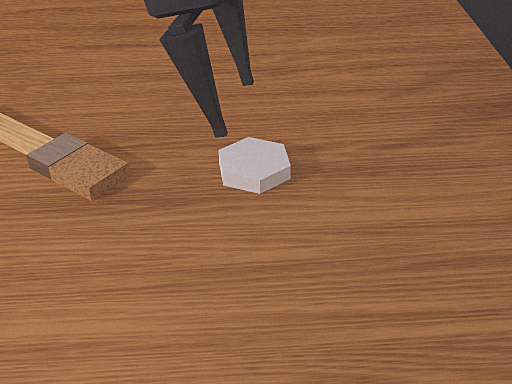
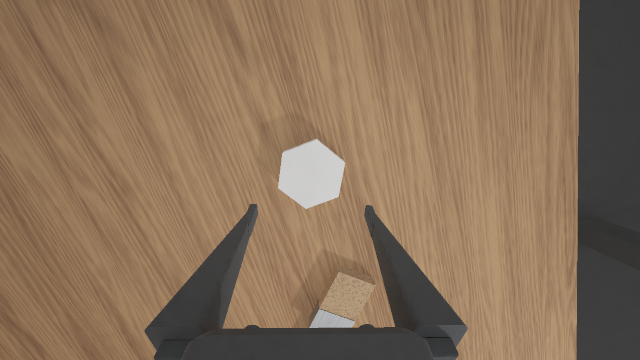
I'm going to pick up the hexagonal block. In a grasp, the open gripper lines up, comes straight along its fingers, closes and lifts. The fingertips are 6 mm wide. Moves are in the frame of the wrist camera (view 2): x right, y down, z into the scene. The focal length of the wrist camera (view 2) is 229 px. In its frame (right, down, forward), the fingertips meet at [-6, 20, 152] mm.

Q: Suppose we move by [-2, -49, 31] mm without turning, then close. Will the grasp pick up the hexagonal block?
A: No.
